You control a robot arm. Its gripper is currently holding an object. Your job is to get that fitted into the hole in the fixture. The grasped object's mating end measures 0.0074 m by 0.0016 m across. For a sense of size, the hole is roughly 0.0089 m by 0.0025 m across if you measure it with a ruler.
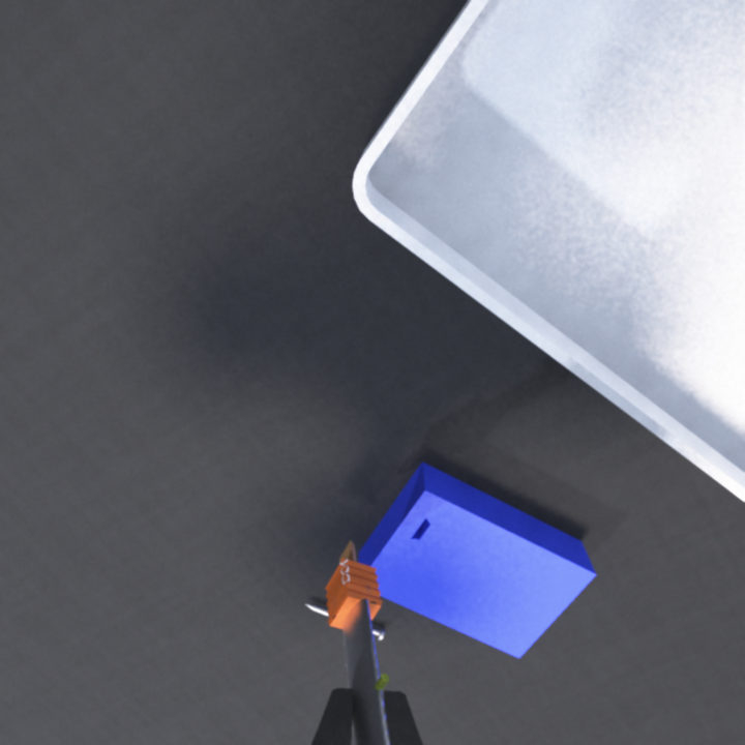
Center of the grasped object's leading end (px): [347, 550]
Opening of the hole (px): [421, 530]
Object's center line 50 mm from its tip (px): [367, 713]
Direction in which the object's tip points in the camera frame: [-0.11, -0.43, 0.90]
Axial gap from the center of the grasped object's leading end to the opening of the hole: 5 mm
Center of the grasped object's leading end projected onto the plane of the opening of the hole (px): [348, 537]
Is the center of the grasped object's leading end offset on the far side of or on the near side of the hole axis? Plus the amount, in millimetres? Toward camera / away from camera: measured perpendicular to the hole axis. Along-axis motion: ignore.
Far side, 3 mm
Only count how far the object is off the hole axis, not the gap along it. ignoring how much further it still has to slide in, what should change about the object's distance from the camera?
make it closer
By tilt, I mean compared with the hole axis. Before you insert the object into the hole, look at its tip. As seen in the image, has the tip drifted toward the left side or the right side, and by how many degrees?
The left side, 8.2 degrees
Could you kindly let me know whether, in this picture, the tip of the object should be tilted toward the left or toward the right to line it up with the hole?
The tip should be tilted toward the right.
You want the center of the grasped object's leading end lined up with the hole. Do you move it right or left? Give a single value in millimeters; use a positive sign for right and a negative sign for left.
+21
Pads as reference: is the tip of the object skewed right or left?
Left
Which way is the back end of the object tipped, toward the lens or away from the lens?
Away from the lens
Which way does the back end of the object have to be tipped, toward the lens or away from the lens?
Toward the lens
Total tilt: 8.4°
